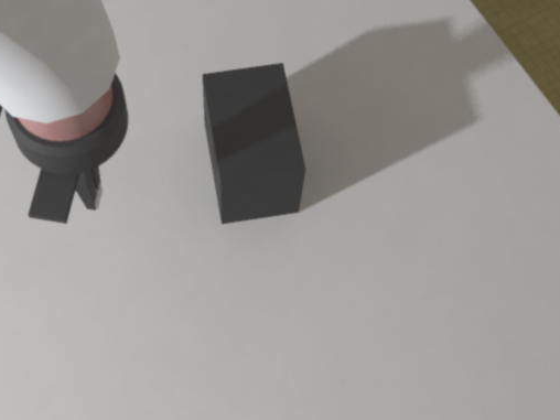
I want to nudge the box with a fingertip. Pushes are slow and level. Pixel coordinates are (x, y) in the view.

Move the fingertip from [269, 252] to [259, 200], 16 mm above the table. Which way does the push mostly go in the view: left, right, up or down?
up

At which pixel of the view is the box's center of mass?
[251, 145]

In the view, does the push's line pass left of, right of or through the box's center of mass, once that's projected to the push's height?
Through it

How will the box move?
It slides along with almost no turn.
